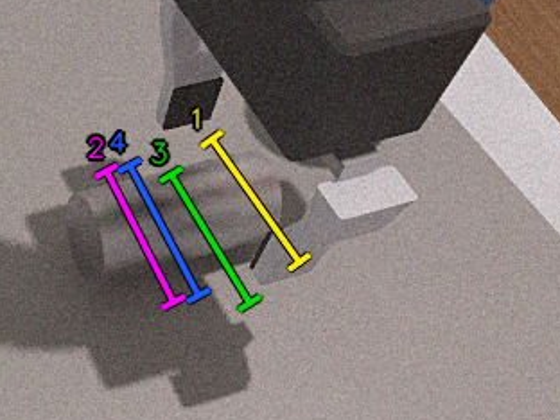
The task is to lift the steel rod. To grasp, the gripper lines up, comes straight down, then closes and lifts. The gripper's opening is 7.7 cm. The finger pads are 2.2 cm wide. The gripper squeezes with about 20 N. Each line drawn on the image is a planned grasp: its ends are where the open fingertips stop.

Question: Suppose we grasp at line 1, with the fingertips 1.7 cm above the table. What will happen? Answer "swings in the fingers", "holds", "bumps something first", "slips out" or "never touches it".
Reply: swings in the fingers
